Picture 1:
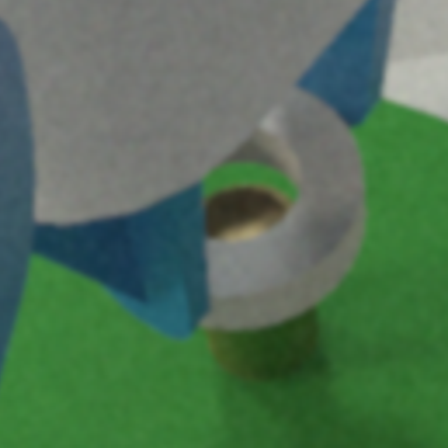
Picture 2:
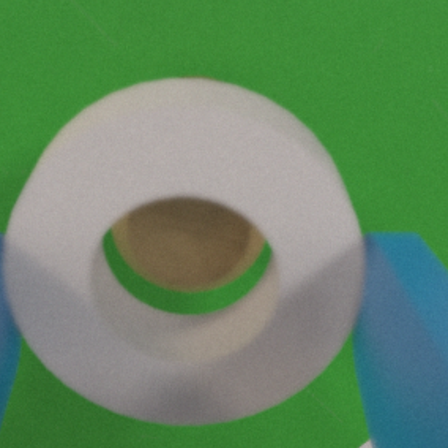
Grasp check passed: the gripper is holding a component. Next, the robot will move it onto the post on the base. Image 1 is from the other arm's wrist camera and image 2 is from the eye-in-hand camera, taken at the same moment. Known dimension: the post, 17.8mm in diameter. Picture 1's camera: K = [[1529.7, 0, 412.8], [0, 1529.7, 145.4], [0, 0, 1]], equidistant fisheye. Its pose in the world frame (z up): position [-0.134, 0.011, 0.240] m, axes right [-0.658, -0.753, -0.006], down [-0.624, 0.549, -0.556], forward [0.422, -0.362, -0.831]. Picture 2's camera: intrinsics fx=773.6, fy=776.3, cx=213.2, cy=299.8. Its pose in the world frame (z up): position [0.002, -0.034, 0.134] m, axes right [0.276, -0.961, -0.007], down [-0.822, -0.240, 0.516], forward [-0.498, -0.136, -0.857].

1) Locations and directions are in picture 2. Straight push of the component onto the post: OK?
Yes. It's lined up and straight, so push it straight on.
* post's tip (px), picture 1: (242, 229)
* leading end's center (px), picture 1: (239, 218)
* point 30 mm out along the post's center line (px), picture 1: (218, 105)
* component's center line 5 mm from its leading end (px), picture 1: (235, 199)
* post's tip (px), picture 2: (188, 232)
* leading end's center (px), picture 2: (187, 241)
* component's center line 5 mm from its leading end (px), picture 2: (186, 263)
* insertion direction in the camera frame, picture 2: [0.01, -0.52, 0.86]
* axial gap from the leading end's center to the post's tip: 2.8 mm
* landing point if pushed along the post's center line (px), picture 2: (188, 230)
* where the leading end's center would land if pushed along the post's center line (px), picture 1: (241, 228)
